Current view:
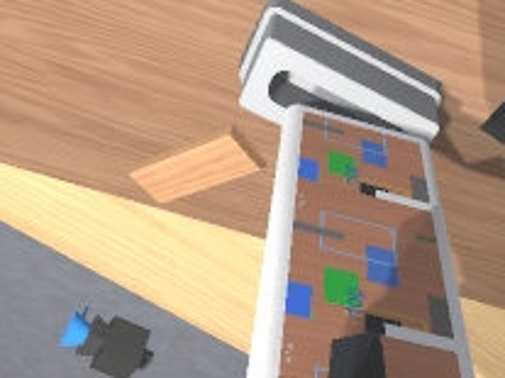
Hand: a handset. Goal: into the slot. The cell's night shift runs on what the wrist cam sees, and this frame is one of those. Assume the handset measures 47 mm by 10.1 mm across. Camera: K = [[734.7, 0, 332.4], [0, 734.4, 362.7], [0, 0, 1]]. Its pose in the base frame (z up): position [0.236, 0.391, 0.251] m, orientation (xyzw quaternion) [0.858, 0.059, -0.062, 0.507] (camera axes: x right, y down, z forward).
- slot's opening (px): [340, 116]
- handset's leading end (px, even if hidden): [357, 135]
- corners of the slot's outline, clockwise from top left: [277, 65], [414, 134], [396, 162], [263, 97]
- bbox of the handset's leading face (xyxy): [287, 106, 425, 162]
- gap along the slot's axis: 6.4 mm
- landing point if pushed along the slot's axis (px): [357, 125]
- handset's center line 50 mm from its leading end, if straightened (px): [357, 226]

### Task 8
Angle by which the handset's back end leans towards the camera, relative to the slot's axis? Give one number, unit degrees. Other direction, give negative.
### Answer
3

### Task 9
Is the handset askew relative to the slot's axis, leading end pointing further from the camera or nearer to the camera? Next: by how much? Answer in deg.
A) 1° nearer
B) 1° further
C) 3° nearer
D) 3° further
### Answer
D

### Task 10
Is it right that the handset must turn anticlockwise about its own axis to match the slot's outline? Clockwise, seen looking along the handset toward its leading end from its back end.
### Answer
no

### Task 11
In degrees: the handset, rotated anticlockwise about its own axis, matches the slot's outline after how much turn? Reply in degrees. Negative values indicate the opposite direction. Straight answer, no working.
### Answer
-11

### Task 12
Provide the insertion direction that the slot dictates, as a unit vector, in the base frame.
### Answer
[-0.12, -0.29, -0.95]

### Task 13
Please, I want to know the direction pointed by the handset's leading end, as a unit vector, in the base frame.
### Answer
[-0.13, -0.33, -0.93]

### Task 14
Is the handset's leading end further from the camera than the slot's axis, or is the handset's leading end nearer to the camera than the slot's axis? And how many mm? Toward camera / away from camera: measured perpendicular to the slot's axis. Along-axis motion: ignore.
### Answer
further, 3.1 mm

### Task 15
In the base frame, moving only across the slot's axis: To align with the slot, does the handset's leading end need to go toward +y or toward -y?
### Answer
+y

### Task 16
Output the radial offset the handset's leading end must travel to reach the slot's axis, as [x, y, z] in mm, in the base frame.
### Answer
[-5.7, 2.7, -0.1]

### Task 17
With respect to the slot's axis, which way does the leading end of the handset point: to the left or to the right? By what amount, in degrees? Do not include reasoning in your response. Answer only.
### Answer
left, 1°

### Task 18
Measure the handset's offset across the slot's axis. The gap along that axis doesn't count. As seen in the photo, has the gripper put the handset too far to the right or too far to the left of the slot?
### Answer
It has put it too far to the right.

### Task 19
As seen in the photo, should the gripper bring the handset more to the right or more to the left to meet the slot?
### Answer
It should bring it more to the left.
